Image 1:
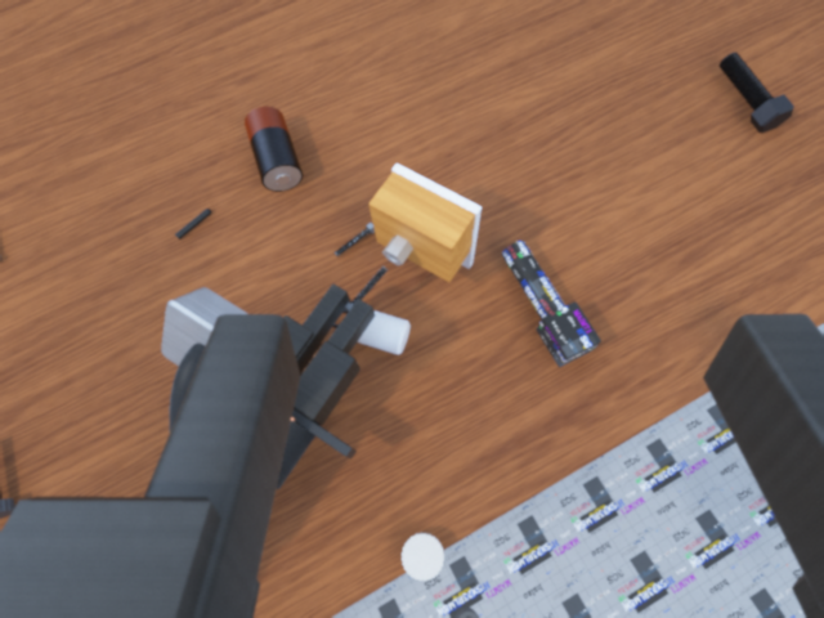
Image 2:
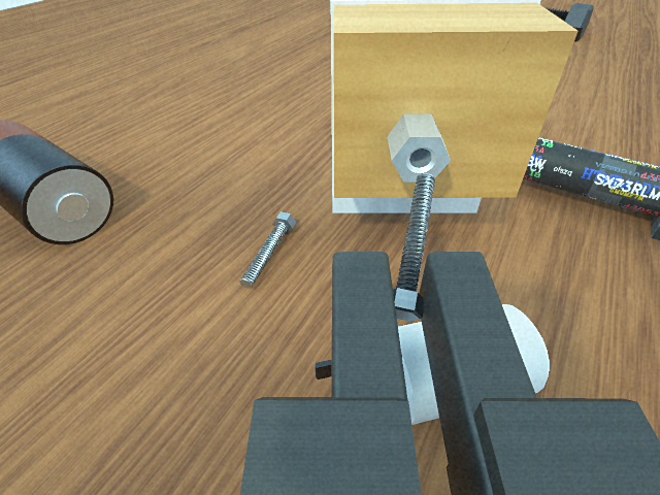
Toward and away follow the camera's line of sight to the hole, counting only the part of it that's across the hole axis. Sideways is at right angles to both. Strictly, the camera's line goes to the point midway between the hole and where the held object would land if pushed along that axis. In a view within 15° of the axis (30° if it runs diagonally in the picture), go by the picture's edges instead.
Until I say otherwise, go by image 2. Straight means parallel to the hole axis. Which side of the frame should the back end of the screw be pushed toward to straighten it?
Right

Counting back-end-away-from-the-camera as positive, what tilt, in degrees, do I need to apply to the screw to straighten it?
-16 degrees

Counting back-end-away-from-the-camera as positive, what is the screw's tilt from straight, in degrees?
16 degrees
